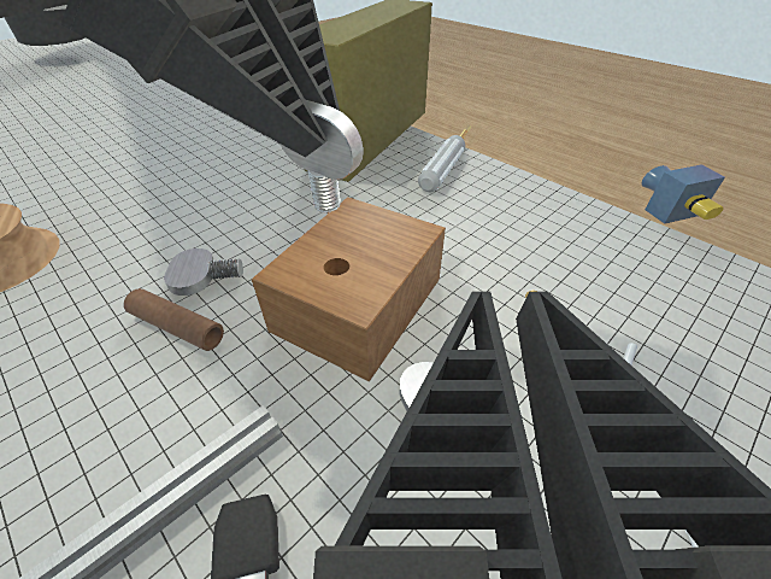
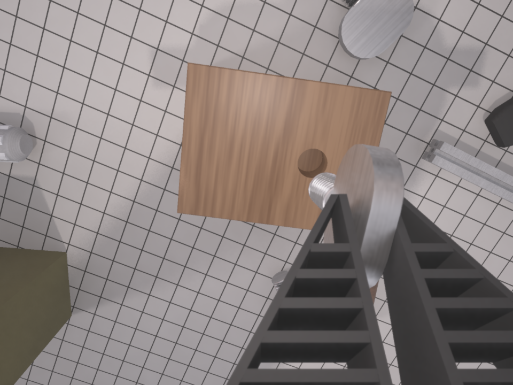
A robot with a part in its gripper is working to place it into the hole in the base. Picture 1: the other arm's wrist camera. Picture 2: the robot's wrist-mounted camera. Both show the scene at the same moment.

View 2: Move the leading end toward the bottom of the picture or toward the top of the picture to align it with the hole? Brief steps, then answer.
Leading end at (324, 188), hole at (312, 163)
Gap along the axis ≈ 29.2 mm
Pushed straight in, it lands at (310, 166)
Its miss has a component of 3.4 px toward the bottom of the picture
Scale that way ≈ 2.68 px/mm
Offset = 3.4 / 2.68 = 1.3 mm
Answer: up
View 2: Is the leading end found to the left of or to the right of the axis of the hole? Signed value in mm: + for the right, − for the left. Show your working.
Leading end at (324, 188), hole at (312, 163)
Gap along the axis ≈ 29.2 mm
Pushed straight in, it lands at (310, 166)
Its miss has a component of 1.9 px to the left
Scale that way ≈ 2.73 px/mm
Offset = 1.9 / 2.73 = 0.7 mm
Answer: -0.7
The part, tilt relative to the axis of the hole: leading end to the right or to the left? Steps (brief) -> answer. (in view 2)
Leading end at (324, 188)
30 mm back along its center line: (366, 224)
If it were straight, that would be at (351, 229)
The difference has a component of 14.5 px to the right
At about 4.97 px/mm, that's 14.5 / 4.97 = 2.9 mm
Its rear end leans asin(2.9 / 30) = 6° that way, so its leading end points to the left
Answer: left
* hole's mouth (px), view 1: (336, 266)
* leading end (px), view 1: (327, 204)
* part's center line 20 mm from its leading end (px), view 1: (320, 156)
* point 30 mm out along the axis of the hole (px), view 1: (329, 204)
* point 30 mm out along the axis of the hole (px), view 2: (328, 185)
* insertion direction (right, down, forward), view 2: [0.00, -0.28, 0.96]
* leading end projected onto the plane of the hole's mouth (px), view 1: (334, 264)
